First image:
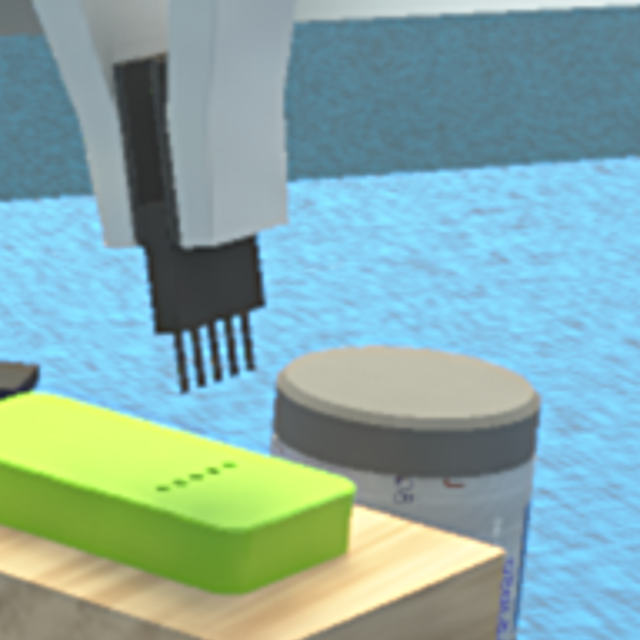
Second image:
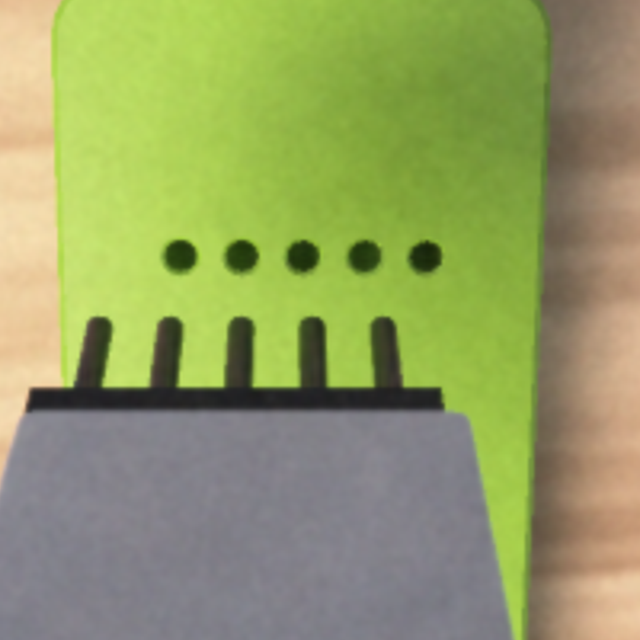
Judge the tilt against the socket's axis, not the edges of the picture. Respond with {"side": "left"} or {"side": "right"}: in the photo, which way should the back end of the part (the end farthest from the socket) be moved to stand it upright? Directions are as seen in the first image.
{"side": "right"}
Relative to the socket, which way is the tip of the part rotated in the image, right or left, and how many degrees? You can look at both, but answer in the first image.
Right, 11.1 degrees
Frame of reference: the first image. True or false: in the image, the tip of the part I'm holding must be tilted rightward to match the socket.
False
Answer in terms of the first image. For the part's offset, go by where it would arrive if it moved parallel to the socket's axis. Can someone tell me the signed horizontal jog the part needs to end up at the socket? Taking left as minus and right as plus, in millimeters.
-2.6 mm
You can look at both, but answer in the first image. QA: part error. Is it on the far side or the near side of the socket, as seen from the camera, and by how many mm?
Far side, 3.7 mm
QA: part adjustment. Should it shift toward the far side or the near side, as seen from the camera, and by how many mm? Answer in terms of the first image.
Near side, 3.7 mm
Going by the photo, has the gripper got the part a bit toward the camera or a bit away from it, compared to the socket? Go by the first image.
A bit away from the camera, 3.7 mm.
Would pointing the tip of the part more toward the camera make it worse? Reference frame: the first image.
Yes
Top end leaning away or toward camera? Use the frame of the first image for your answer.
away
